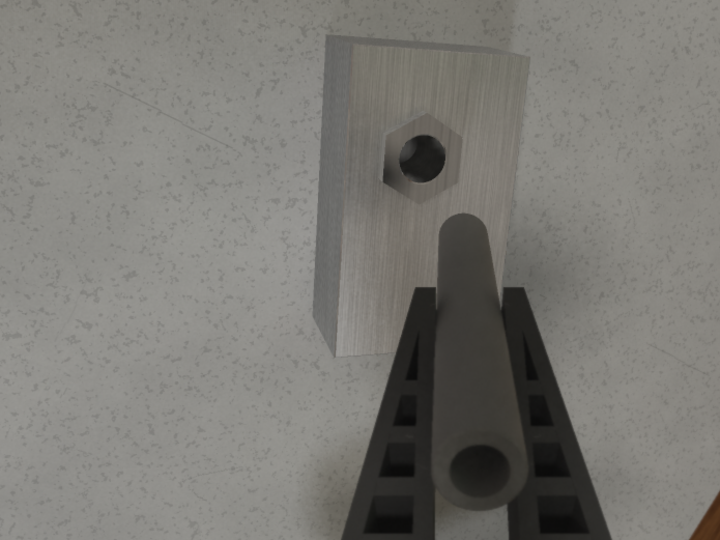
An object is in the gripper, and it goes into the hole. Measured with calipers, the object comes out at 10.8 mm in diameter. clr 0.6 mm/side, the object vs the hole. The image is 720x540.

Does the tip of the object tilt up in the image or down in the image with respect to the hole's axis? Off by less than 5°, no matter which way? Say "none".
none

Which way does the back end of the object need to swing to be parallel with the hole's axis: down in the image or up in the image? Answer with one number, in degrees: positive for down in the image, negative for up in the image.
+2

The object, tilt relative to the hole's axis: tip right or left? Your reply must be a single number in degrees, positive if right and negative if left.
+21

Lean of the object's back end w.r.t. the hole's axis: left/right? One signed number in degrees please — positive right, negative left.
-21

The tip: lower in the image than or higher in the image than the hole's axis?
lower

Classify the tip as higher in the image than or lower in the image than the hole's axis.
lower
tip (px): (463, 236)
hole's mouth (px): (423, 159)
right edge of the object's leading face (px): (487, 236)
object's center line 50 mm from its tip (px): (469, 328)
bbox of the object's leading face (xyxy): [438, 213, 487, 260]
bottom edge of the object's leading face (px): (463, 260)
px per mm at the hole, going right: 3.9
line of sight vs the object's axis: 17°
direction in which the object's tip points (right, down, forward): [0.00, -0.30, 0.95]
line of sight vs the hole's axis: 23°
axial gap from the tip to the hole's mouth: 28 mm
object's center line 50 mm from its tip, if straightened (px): (577, 330)
